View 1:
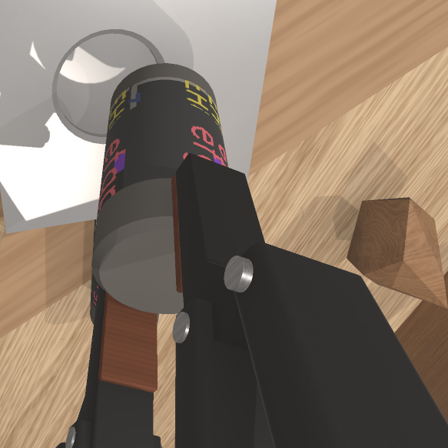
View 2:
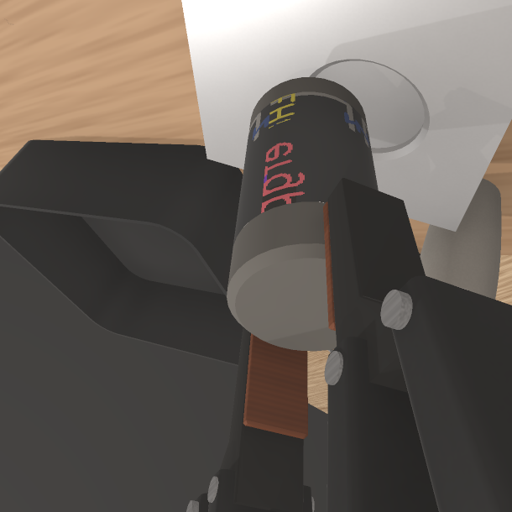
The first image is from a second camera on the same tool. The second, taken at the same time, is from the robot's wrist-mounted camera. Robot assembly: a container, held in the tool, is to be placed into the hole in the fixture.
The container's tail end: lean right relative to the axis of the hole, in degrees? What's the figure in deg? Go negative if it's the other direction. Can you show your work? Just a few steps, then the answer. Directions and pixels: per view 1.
Leading end at [162, 107]
50 mm back along its center line: [166, 211]
If it were straight, that would be at [229, 179]
The difference has a component of 55.8 px left
At about 3.53 px/mm, that's 55.8 / 3.53 = 15.8 mm
Its tail end leans asin(15.8 / 50) = 18° that way, so its leading end points right
=> -18

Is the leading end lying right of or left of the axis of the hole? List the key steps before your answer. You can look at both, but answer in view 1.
Leading end at [162, 107], hole at [112, 90]
Gap along the axis ≈ 14.0 mm
Pushed straight in, it lands at [149, 93]
Its miss has a component of 38.1 px right
Scale that way ≈ 2.61 px/mm
Offset = 38.1 / 2.61 = 14.6 mm
=> right

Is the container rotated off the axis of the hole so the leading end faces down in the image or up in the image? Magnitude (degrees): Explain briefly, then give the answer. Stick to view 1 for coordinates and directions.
Leading end at [162, 107]
50 mm back along its center line: [166, 211]
If it were straight, that would be at [229, 179]
The difference has a component of 30.4 px down in the image
At about 3.17 px/mm, that's 30.4 / 3.17 = 9.6 mm
Its tail end leans asin(9.6 / 50) = 11° that way, so its leading end points up in the image
=> up, 11°

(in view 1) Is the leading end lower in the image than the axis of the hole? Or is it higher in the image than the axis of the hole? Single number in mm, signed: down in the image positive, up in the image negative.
3.0
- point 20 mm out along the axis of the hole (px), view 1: [127, 110]
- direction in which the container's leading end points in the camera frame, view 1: [0.03, -0.65, 0.76]
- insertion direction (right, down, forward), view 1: [-0.29, -0.47, 0.83]
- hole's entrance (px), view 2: [362, 114]
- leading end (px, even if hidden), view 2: [307, 125]
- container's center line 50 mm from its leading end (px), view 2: [309, 239]
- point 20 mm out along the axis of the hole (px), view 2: [345, 156]
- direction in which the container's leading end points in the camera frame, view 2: [0.03, -0.65, 0.76]
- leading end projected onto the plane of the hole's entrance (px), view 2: [321, 97]

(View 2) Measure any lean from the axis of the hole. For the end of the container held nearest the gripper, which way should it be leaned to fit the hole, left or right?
left

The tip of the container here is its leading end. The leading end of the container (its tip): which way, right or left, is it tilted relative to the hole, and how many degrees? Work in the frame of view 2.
Left, 15°
